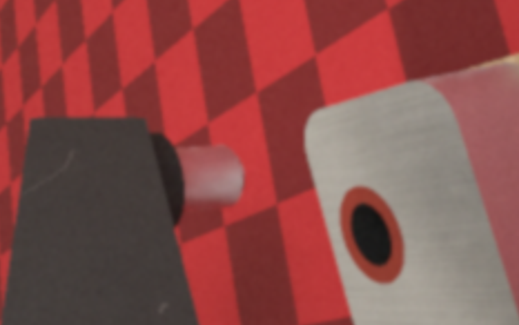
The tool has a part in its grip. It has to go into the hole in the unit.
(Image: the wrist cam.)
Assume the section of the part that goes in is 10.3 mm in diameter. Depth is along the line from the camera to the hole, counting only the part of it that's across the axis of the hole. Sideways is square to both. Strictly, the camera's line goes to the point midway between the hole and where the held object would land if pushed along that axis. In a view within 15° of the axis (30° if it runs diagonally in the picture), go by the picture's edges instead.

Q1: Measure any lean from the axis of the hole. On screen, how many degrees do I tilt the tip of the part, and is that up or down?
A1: 6°, up

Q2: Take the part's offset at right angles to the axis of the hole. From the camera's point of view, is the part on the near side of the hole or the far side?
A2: The far side.

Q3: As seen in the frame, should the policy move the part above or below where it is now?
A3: Below

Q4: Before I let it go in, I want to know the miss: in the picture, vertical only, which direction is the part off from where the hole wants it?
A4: Up
